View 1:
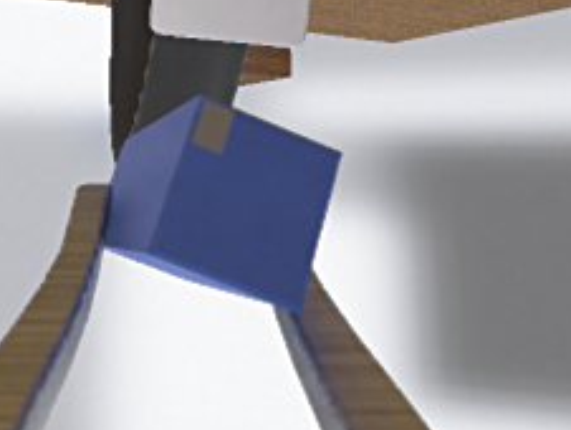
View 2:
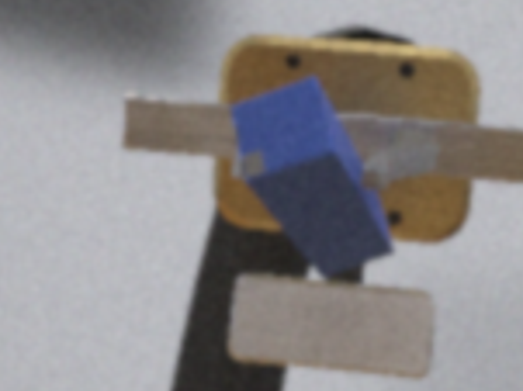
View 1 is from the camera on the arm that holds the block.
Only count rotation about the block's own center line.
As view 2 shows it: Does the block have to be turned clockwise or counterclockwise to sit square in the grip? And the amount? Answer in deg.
20° clockwise
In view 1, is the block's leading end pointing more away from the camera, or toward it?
away
